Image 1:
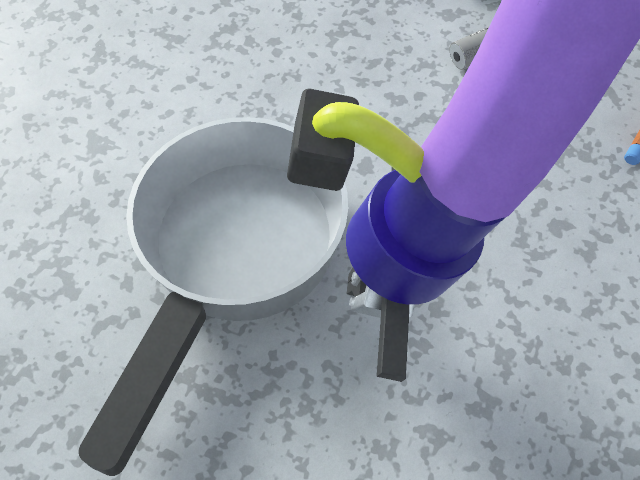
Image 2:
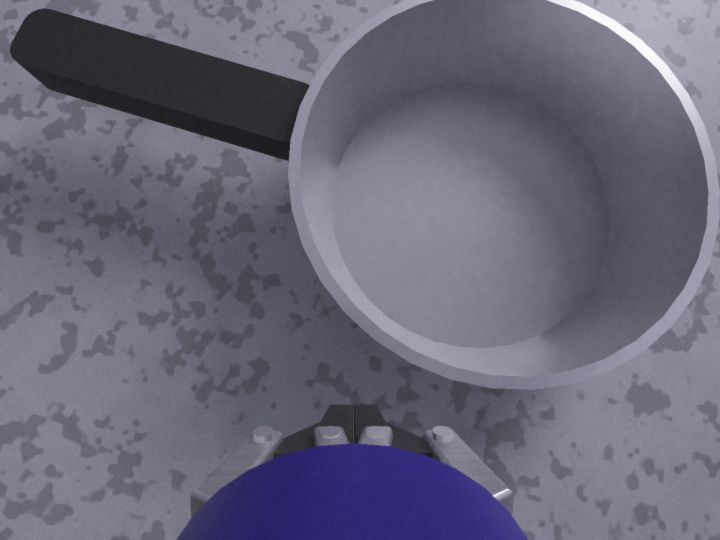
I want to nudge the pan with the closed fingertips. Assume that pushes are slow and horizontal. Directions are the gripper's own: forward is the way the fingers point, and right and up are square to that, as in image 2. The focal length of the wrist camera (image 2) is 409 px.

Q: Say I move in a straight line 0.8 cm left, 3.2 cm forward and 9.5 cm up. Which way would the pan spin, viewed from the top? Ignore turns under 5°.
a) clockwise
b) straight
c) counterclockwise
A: a
